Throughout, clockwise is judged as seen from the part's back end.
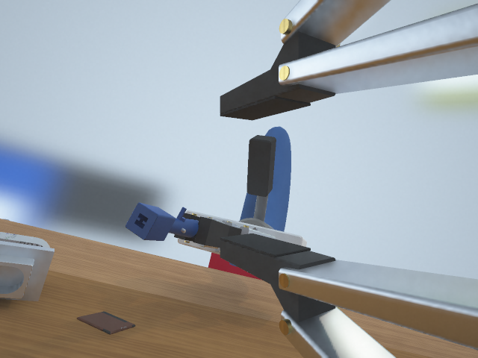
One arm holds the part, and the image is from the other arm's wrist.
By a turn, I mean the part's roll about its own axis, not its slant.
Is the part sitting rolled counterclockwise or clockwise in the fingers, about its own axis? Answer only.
counterclockwise
